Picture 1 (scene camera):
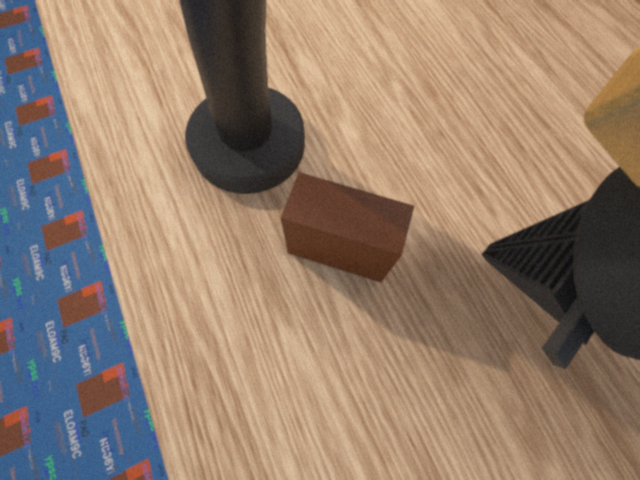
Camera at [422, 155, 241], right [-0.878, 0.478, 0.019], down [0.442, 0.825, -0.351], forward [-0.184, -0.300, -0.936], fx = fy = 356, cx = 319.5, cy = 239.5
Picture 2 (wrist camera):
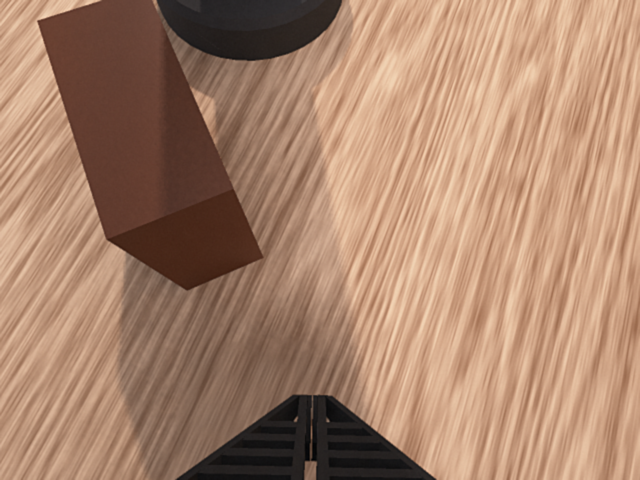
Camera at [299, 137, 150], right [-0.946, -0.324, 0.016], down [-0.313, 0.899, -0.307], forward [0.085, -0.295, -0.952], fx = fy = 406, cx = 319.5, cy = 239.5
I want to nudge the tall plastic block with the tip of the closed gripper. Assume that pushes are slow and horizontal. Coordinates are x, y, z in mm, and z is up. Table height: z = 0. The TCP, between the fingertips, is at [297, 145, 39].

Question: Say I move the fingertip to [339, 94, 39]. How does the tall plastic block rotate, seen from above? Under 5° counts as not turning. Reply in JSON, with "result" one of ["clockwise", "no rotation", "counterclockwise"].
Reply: {"result": "counterclockwise"}

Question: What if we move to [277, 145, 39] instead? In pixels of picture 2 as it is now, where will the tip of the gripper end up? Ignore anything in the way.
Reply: [385, 430]

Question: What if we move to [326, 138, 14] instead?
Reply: [233, 343]

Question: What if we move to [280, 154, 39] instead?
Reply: [365, 466]

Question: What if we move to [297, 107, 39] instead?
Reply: [356, 268]
